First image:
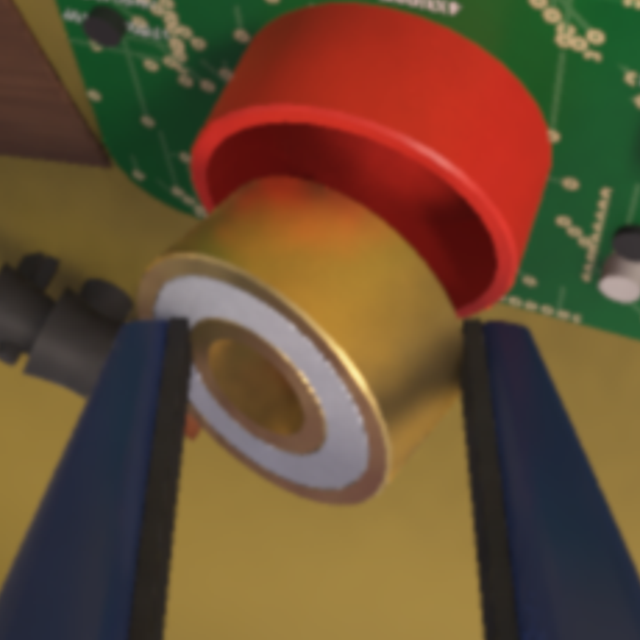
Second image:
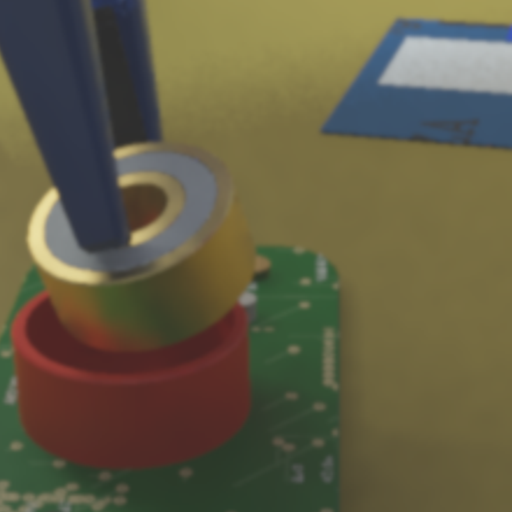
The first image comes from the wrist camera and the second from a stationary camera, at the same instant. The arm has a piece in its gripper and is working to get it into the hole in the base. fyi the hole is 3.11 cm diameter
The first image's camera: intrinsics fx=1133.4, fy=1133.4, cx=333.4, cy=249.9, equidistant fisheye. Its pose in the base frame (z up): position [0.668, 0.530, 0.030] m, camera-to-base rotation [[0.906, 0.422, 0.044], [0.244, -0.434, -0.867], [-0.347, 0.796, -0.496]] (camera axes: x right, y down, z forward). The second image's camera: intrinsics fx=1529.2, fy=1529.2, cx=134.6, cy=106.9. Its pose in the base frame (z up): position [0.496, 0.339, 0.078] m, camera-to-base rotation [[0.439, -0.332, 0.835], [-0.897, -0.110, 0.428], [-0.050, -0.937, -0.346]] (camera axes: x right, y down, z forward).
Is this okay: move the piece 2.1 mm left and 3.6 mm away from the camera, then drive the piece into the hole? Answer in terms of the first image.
No. That move goes the wrong way. Swing the piece's back end 18.1 deg right and 8.2 deg away from the camera, pivoting on its leading end. Shift the piece 2.1 mm left and 3.6 mm towards the camera. Then guide it straight in.
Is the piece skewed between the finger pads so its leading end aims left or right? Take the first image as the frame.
right
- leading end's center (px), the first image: [336, 306]
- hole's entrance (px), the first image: [348, 227]
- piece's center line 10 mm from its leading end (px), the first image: [274, 368]
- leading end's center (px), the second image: [155, 275]
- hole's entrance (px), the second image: [129, 320]
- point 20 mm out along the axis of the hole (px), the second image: [122, 196]
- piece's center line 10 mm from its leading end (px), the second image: [135, 224]
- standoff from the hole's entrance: 6.9 mm
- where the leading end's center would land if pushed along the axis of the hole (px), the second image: [157, 317]
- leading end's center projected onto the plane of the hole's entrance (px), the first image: [359, 251]
